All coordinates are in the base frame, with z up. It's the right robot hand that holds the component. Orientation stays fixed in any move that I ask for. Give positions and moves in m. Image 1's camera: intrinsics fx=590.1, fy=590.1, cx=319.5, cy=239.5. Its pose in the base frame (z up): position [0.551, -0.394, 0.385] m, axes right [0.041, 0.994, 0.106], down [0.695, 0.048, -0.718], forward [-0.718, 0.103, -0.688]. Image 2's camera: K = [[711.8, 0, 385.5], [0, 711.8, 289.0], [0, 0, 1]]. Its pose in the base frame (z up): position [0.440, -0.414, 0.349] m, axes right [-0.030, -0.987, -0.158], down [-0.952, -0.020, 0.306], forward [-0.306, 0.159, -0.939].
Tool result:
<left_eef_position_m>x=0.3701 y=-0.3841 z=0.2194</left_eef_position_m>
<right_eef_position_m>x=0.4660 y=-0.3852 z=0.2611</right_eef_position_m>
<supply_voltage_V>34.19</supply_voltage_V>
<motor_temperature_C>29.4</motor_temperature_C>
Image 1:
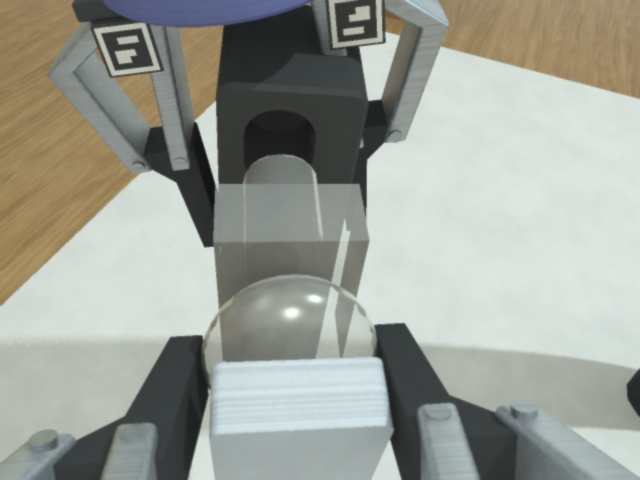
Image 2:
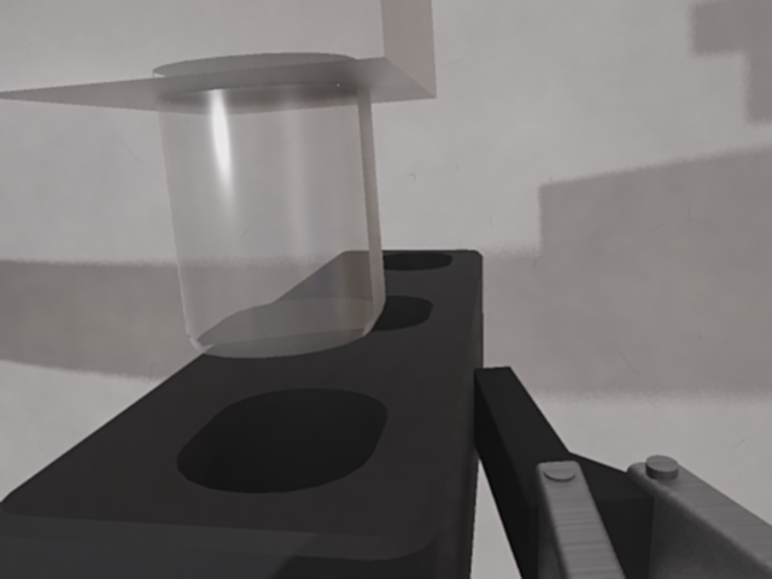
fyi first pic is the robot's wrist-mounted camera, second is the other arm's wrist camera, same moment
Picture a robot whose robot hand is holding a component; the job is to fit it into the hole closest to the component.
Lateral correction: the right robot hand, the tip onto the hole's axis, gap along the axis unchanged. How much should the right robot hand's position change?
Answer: x=0.0006 y=-0.0004 z=0.0058
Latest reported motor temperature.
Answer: 29.4 C
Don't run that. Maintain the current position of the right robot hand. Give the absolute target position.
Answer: x=0.4660 y=-0.3852 z=0.2611
